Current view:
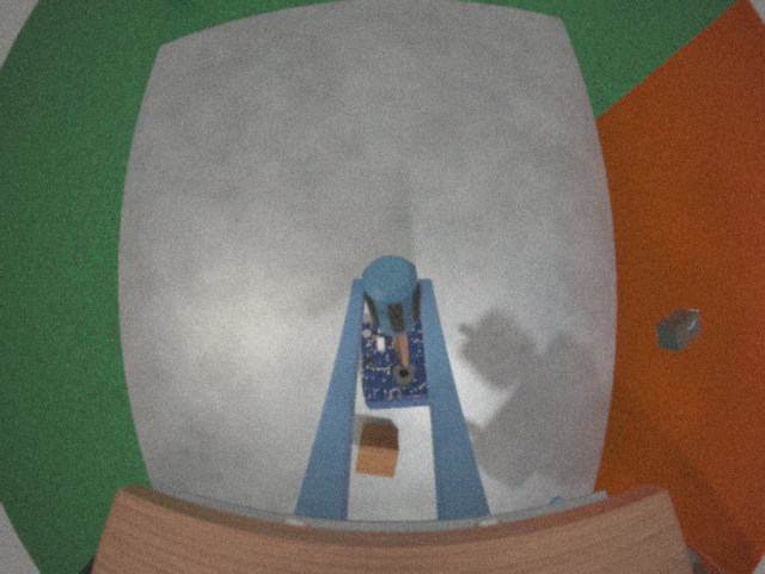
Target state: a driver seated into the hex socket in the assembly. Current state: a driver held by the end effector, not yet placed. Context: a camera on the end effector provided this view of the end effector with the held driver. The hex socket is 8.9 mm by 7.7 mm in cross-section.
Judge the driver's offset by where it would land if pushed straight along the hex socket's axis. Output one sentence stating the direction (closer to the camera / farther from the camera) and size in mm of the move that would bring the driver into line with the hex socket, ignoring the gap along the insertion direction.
Move it 3.9 mm farther from the camera.
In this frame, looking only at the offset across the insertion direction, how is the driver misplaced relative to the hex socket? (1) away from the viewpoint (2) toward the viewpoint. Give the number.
2
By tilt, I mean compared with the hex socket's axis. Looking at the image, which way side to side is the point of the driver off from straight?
Right
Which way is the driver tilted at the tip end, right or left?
Right
